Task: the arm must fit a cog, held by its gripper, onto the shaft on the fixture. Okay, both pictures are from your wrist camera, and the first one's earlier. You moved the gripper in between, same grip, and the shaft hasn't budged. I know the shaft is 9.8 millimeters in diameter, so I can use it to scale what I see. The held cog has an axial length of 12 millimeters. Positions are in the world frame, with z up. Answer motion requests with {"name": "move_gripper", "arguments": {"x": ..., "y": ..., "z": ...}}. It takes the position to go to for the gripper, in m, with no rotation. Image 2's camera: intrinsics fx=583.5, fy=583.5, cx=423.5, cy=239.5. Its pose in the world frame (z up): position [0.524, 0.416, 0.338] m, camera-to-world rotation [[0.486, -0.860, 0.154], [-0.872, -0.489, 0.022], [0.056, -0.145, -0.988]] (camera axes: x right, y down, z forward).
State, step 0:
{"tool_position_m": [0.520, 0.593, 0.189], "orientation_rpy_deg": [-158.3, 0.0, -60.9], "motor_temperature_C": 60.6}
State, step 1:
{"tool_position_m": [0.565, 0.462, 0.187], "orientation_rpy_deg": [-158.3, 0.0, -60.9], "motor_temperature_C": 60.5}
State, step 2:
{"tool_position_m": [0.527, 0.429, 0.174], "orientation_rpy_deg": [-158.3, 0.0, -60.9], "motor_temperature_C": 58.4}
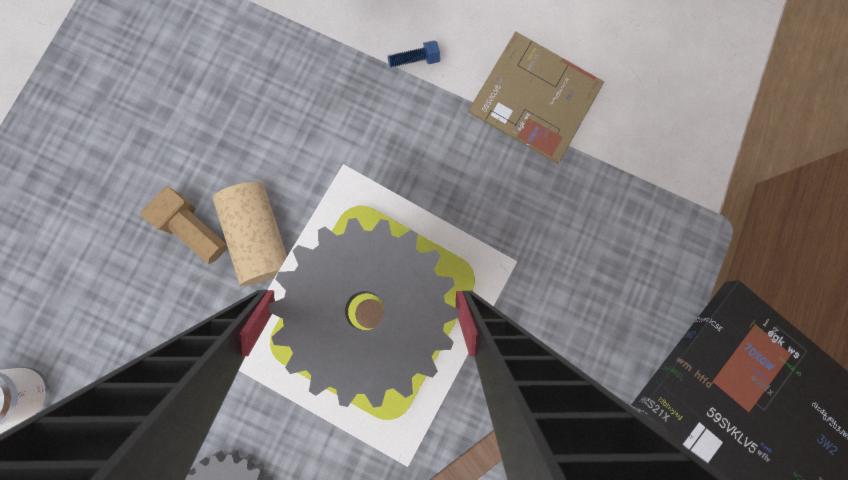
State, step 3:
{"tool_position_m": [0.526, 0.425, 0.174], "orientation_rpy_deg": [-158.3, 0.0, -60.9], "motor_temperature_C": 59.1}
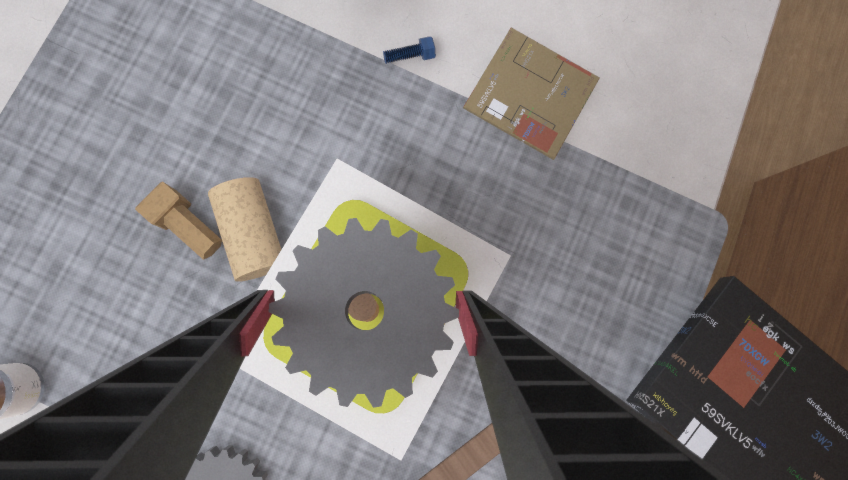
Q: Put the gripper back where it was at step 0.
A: {"name": "move_gripper", "arguments": {"x": 0.520, "y": 0.593, "z": 0.189}}
